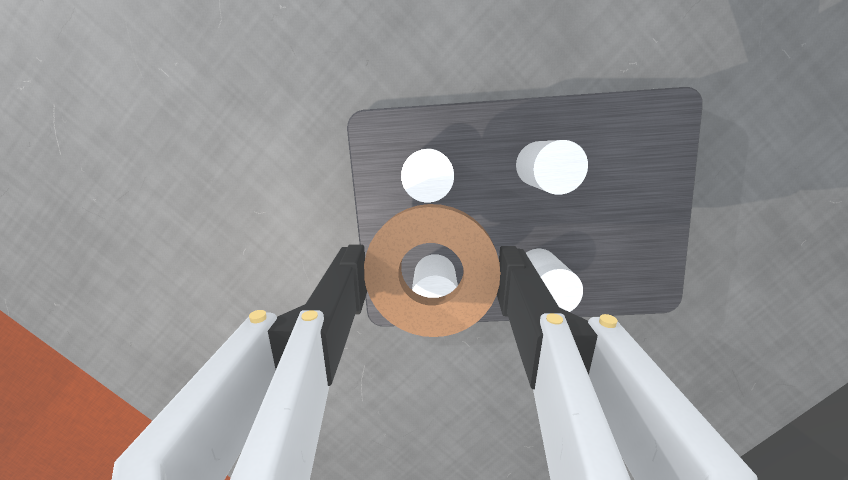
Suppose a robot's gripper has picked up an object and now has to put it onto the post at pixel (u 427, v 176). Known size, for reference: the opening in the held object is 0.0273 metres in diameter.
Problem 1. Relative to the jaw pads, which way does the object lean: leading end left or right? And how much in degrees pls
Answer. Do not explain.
3 deg right

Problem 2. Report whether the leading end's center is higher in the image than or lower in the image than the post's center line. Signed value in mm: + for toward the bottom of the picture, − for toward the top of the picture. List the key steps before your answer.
Leading end at [432, 268], post at [427, 176]
Gap along the axis ≈ 22.2 mm
Pushed straight on, it lands at [432, 254]
Its miss has a component of 78.0 px toward the bottom of the picture
Scale that way ≈ 2.05 px/mm
Offset = 78.0 / 2.05 = 38.0 mm
Final answer: 38.0

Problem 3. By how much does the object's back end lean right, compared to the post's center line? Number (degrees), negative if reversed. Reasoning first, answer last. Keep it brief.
Leading end at [432, 268]
10 mm back along its center line: [430, 276]
If it were straight, that would be at [432, 276]
The difference has a component of 1.4 px left
At about 2.45 px/mm, that's 1.4 / 2.45 = 0.6 mm
Its back end leans asin(0.6 / 10) = 3° that way, so its leading end points right
Final answer: -3

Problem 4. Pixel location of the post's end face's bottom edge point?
[427, 202]

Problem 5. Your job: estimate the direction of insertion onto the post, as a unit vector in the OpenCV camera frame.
[0.03, -0.24, 0.97]

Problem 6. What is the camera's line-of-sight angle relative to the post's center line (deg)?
4
